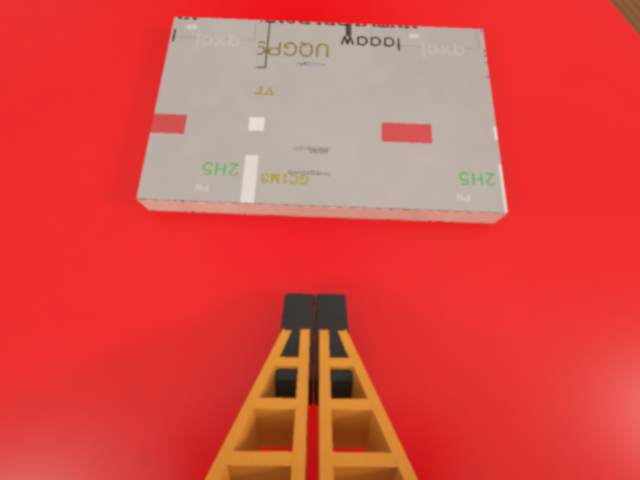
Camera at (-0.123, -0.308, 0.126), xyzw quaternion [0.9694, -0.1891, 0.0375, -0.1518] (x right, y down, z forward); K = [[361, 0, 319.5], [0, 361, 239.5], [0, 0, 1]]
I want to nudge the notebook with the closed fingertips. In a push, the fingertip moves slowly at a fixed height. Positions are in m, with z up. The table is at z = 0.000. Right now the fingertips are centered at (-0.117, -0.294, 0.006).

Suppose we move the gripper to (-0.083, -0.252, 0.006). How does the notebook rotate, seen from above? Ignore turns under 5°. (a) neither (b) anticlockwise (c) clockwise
b

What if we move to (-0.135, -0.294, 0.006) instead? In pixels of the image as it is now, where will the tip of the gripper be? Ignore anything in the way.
(262, 327)
